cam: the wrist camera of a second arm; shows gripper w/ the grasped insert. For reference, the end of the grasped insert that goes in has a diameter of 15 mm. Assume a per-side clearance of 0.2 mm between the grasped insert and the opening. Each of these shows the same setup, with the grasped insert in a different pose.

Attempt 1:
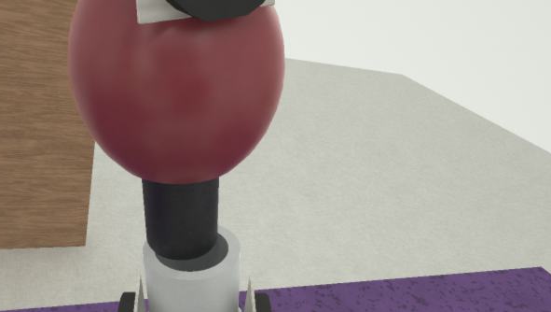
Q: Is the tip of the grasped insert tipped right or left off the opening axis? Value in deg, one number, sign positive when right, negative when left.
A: -1

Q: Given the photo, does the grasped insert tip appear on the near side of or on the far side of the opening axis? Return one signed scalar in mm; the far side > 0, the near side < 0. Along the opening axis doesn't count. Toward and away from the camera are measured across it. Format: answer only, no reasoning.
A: +2.8
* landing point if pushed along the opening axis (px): (182, 240)

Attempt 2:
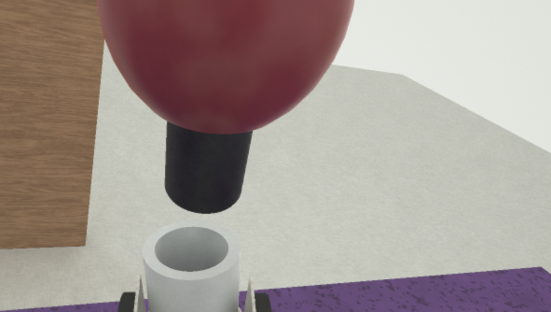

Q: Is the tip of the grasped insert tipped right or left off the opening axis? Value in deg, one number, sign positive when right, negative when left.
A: -6

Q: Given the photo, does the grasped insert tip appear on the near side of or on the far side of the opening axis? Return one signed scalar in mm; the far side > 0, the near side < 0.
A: +1.4
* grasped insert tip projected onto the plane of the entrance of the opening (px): (203, 243)

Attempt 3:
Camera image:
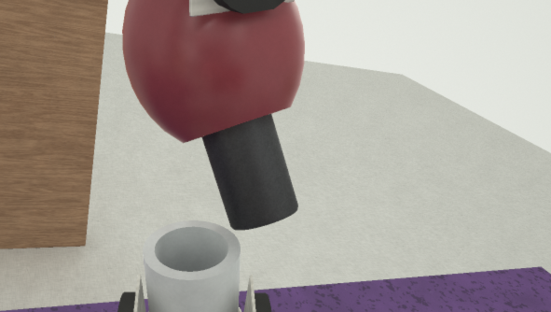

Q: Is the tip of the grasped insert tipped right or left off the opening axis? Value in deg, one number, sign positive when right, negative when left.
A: +19

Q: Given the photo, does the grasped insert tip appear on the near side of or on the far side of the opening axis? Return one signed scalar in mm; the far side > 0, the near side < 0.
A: +6.1
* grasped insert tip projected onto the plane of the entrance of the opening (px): (263, 232)

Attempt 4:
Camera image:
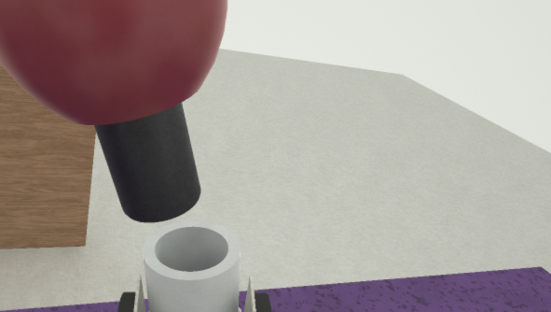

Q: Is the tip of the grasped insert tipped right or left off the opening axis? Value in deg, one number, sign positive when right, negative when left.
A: +10

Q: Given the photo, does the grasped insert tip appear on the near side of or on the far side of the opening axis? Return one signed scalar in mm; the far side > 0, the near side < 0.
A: -2.8
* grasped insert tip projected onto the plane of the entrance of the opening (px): (166, 257)

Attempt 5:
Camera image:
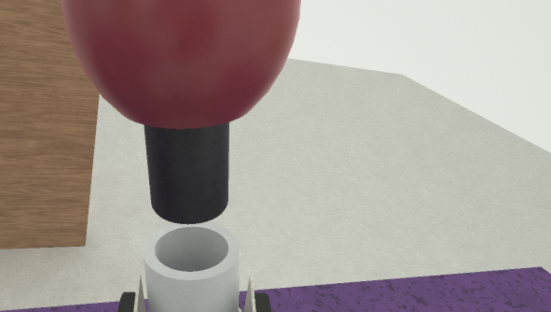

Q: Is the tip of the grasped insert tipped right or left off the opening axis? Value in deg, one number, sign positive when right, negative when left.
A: 0

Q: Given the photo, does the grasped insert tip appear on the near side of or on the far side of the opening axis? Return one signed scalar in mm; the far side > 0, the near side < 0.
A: 0.0
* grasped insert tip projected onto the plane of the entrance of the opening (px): (191, 247)

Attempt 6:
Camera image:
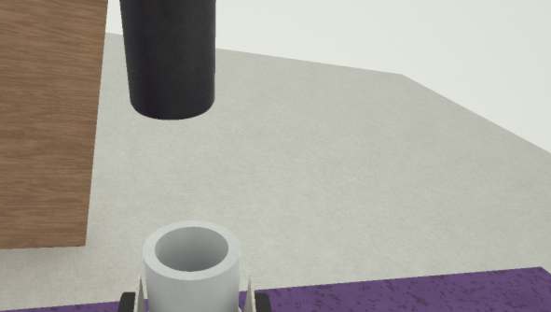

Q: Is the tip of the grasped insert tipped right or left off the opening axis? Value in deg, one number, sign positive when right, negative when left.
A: -1

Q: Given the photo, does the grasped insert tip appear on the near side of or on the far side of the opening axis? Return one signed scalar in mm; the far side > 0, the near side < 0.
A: +3.7
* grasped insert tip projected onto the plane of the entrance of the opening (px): (180, 237)

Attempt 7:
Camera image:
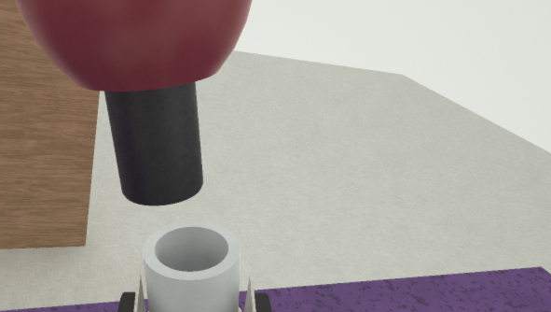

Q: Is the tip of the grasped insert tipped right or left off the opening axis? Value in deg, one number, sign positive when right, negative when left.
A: +3

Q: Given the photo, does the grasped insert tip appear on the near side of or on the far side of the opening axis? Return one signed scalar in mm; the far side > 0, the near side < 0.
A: -2.8
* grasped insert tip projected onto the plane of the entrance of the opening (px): (168, 257)
